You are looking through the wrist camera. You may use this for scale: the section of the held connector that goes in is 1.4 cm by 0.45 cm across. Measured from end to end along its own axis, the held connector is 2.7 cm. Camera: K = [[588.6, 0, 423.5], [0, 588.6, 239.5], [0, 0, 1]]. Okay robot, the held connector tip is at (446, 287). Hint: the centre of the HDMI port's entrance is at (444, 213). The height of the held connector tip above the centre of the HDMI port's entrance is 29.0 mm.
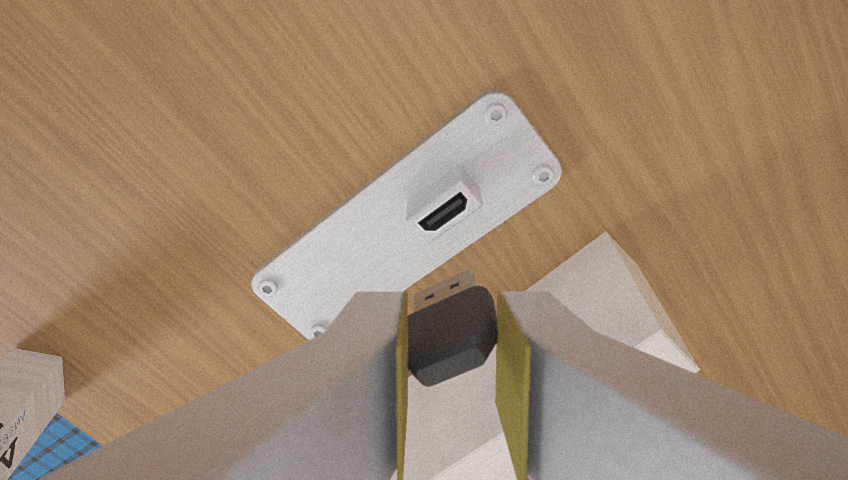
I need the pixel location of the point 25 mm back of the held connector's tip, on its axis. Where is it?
(450, 362)
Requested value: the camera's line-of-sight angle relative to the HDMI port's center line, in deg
27 degrees
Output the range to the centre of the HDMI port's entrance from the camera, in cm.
15.6 cm
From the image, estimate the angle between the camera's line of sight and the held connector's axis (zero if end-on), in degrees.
34 degrees
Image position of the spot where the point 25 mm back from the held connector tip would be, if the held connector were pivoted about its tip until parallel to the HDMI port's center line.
(450, 362)
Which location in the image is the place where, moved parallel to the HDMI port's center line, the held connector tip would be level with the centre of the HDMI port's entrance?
(442, 227)
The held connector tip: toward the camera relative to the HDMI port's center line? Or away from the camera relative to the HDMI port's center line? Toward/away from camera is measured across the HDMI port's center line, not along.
Away
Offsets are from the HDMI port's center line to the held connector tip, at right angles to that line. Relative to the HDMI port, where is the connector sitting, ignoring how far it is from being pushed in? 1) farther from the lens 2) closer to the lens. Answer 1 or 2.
1
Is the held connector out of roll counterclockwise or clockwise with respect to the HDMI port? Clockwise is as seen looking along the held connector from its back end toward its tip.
Clockwise
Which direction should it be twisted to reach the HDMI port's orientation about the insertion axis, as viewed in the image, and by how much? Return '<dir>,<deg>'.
counterclockwise,11
